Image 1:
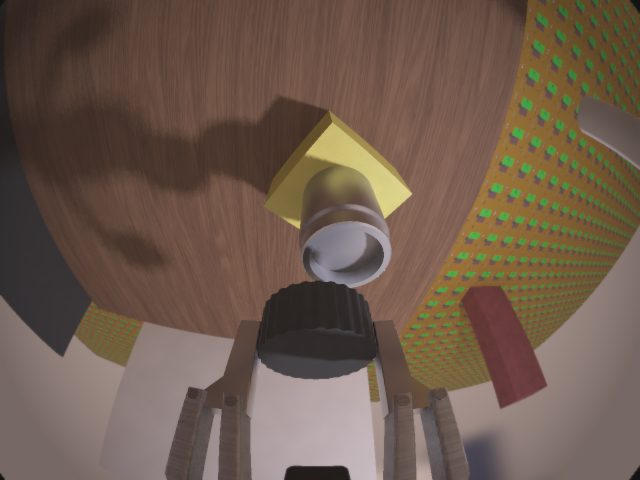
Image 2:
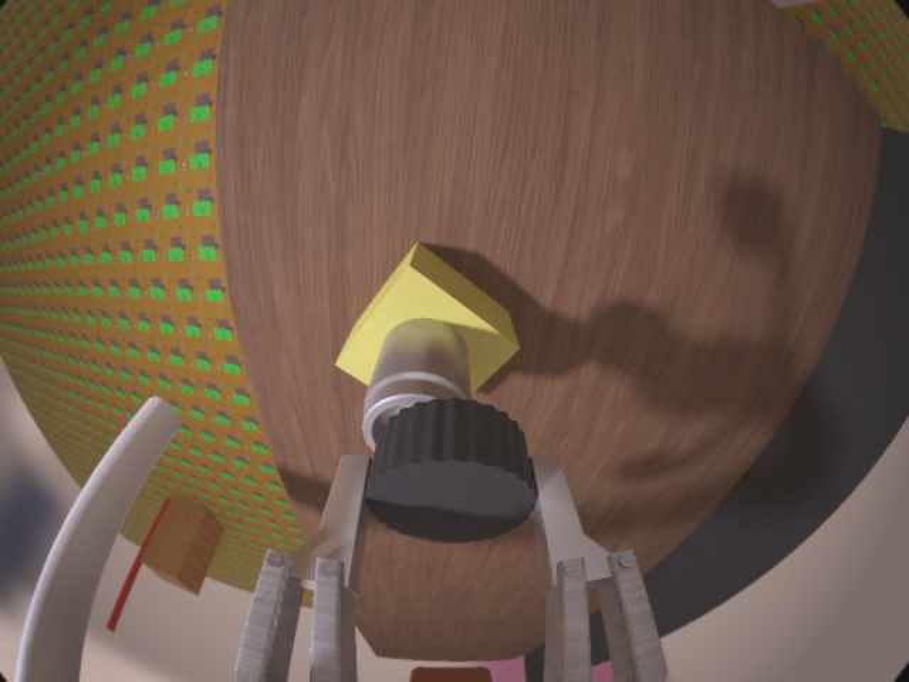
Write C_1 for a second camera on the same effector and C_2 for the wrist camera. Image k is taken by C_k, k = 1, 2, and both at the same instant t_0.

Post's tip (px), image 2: [415, 436]
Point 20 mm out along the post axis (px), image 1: [351, 292]

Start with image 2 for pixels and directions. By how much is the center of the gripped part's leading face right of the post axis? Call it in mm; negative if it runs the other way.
13.6

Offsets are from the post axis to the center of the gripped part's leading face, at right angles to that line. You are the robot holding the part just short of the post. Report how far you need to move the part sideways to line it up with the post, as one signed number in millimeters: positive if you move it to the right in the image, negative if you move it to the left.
-13.6 mm
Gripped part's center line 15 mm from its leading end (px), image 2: [450, 489]
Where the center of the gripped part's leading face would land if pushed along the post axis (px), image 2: [451, 408]

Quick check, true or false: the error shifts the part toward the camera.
True

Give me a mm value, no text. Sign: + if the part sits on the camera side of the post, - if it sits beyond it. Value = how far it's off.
16.7
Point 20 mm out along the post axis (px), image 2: [411, 475]
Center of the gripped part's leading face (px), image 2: [451, 452]
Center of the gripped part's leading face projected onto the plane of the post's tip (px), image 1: [316, 281]
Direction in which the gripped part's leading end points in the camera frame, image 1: [-0.02, -0.60, 0.80]
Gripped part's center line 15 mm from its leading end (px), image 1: [317, 344]
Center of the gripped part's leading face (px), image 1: [316, 316]

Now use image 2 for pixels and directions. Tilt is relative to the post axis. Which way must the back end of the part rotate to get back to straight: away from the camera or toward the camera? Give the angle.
Toward the camera, 2°
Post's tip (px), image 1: [347, 260]
